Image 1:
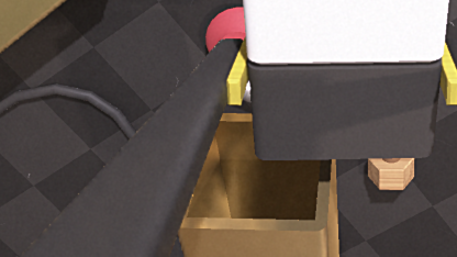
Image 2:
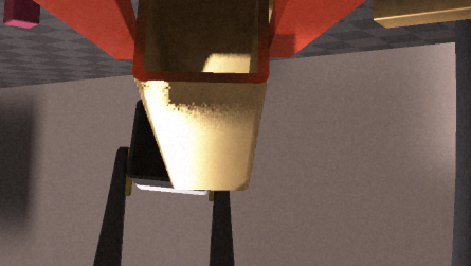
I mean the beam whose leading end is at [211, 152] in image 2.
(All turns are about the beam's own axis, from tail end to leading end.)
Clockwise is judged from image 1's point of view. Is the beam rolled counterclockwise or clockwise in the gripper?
Counterclockwise
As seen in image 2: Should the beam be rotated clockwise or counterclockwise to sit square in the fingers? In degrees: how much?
Counterclockwise, 3°
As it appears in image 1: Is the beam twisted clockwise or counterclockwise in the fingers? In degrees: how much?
Counterclockwise, 3°
